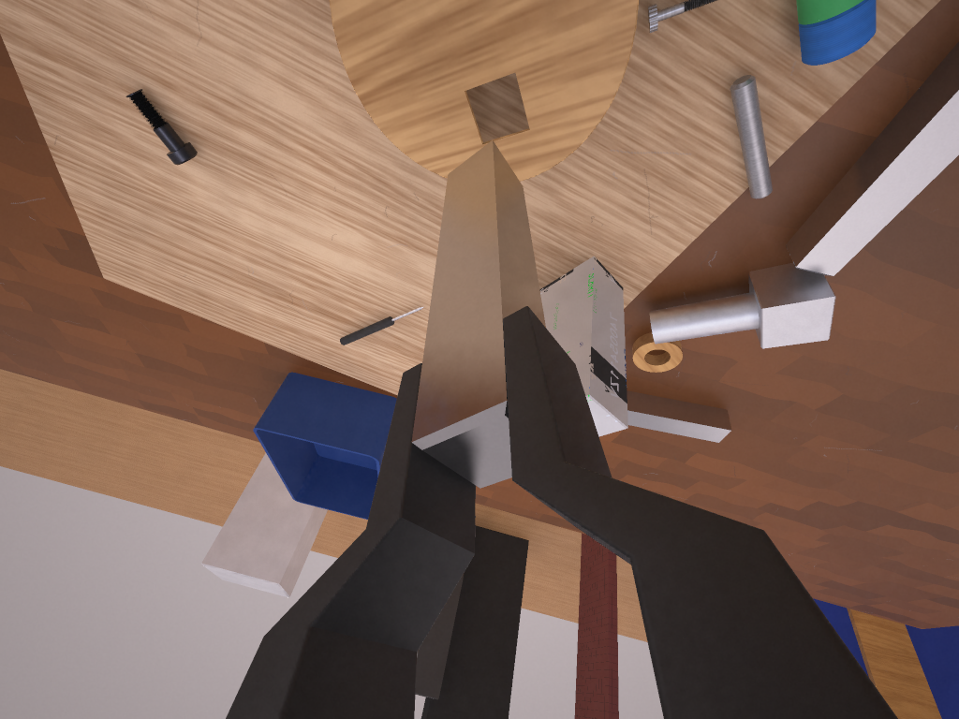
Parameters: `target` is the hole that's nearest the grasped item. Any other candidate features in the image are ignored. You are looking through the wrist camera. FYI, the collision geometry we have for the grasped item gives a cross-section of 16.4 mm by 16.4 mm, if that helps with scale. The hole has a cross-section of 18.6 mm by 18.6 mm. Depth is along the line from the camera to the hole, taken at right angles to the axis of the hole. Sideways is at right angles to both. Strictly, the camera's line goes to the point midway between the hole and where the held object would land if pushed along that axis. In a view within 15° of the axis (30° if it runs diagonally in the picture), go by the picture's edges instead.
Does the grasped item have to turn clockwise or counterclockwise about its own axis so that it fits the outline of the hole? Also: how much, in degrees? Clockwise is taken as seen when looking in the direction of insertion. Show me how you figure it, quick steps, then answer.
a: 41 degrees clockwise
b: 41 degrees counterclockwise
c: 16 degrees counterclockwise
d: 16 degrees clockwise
Across its tip, its midline runs from [467, 191] to [504, 164]
Matched to the hole, that would run from [464, 186] to [507, 170]
So it's rolled about 16° counterclockwise
Answer: d

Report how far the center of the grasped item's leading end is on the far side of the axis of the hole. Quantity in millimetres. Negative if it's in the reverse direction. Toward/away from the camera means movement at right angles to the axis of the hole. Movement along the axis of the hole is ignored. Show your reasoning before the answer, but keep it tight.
Tip at [485, 178], hole at [497, 110]
Gap along the axis ≈ 38.4 mm
Pushed straight in, it lands at [505, 128]
Its miss has a component of 12.4 px away from the camera
Scale that way ≈ 2.94 px/mm
Offset = 12.4 / 2.94 = 4.2 mm
Answer: 4.2

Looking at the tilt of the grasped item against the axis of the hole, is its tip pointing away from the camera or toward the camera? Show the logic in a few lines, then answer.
Tip at [485, 178]
50 mm back along its center line: [487, 271]
If it were straight, that would be at [445, 281]
The difference has a component of 23.1 px toward the camera
At about 3.41 px/mm, that's 23.1 / 3.41 = 6.8 mm
Its tail end leans asin(6.8 / 50) = 8° that way, so its tip points away from the camera
Answer: away

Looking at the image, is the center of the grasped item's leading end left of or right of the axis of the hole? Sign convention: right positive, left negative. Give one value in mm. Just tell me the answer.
4.9
